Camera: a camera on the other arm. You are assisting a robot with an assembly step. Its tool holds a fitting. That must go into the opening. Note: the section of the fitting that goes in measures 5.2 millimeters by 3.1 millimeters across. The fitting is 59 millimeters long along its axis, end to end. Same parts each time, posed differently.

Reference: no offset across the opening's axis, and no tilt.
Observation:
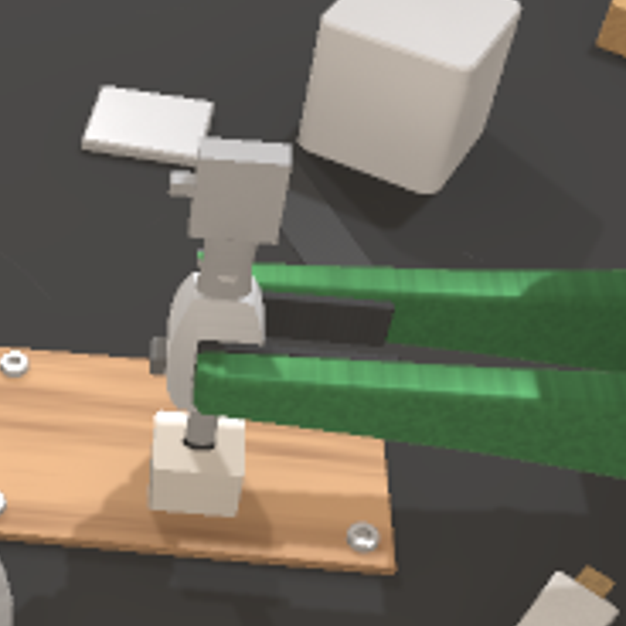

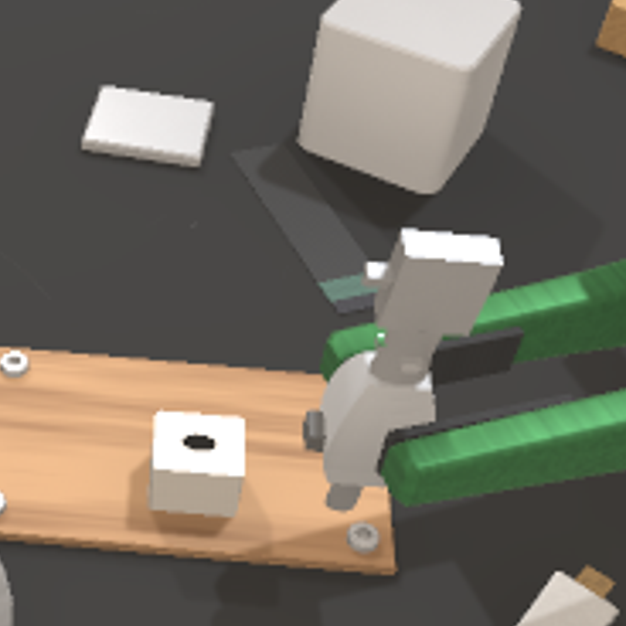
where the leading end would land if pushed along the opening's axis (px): (339, 505)
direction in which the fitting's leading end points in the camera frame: [-0.09, 0.61, 0.79]

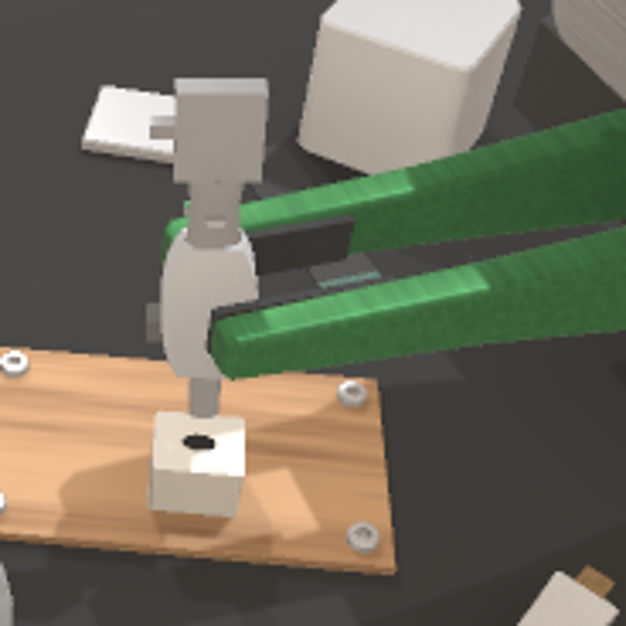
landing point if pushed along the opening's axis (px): (199, 438)
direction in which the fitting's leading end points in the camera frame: [0.02, 0.76, 0.65]

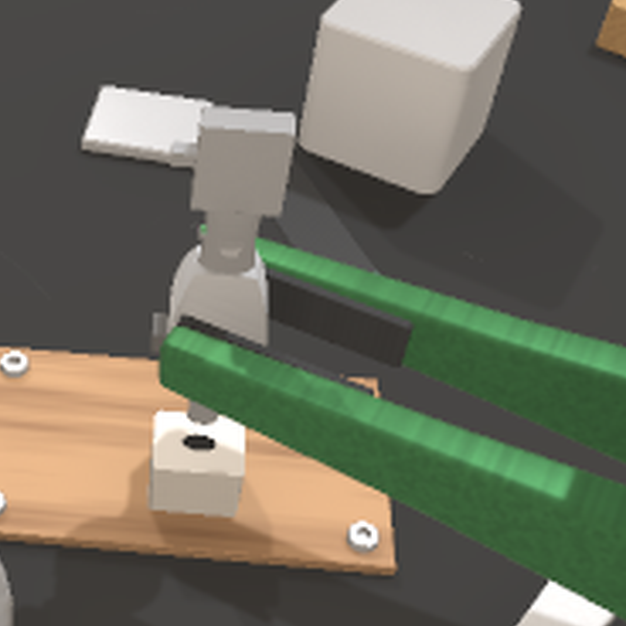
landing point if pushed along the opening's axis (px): (198, 442)
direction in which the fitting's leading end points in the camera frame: [-0.04, 0.67, 0.74]

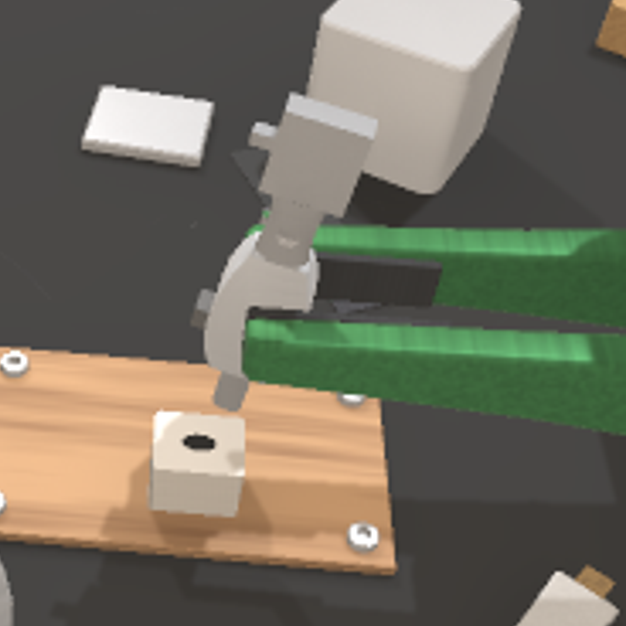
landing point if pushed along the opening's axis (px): (222, 425)
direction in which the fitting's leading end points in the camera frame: [-0.17, 0.66, 0.74]

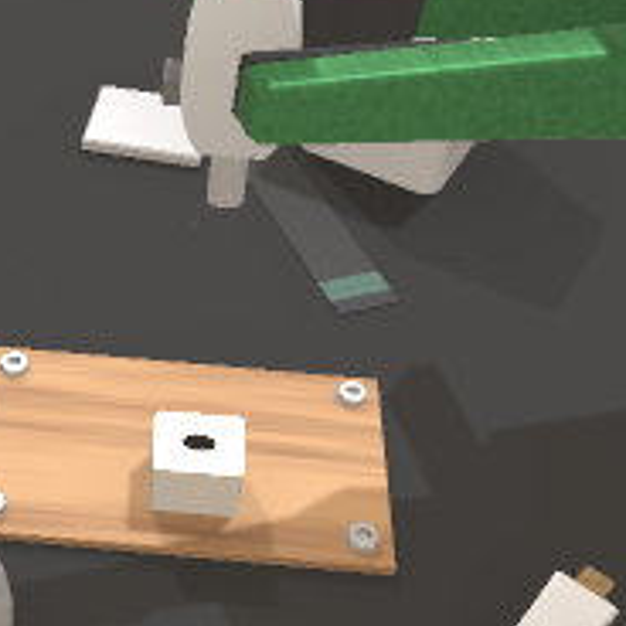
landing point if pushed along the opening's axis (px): (189, 441)
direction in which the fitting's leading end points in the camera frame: [-0.02, 0.67, 0.75]

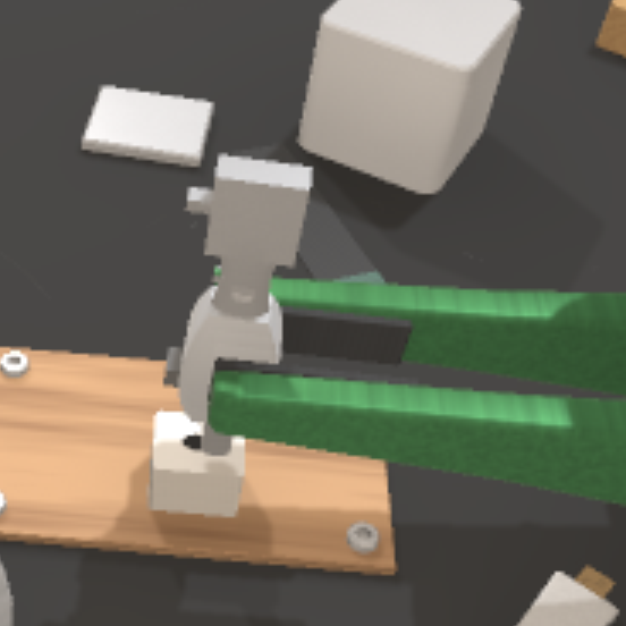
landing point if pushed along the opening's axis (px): (213, 456)
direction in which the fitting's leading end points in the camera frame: [-0.03, 0.64, 0.77]
